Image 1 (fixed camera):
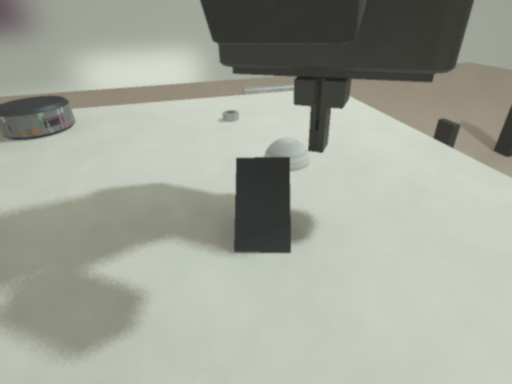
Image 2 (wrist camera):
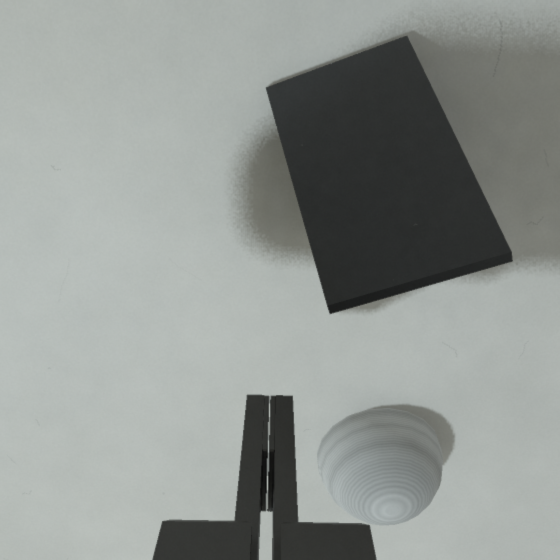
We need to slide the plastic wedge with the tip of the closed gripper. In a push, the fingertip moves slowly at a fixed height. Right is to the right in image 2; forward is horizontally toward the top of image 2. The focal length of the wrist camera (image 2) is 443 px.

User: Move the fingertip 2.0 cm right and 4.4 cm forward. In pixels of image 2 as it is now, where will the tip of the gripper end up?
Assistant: (371, 250)

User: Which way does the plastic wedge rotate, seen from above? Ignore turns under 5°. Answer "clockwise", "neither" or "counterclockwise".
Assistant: clockwise

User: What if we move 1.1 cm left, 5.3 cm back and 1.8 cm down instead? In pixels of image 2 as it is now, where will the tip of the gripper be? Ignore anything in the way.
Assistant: (237, 509)

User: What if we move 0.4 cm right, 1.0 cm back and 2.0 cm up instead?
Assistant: (285, 531)

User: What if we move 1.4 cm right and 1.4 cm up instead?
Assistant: (334, 475)

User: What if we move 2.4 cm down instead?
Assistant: (270, 363)

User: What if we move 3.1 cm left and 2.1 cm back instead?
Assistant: (149, 486)

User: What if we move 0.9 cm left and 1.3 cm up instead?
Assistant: (225, 469)
